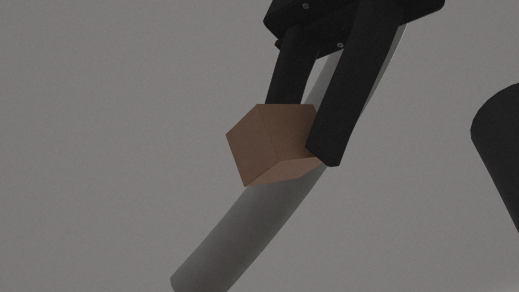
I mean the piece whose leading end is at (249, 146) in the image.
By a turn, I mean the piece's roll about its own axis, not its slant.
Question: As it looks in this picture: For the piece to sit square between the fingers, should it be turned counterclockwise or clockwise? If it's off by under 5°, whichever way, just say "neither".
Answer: Clockwise
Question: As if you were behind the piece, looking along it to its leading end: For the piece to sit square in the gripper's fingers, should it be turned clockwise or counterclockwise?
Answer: Counterclockwise
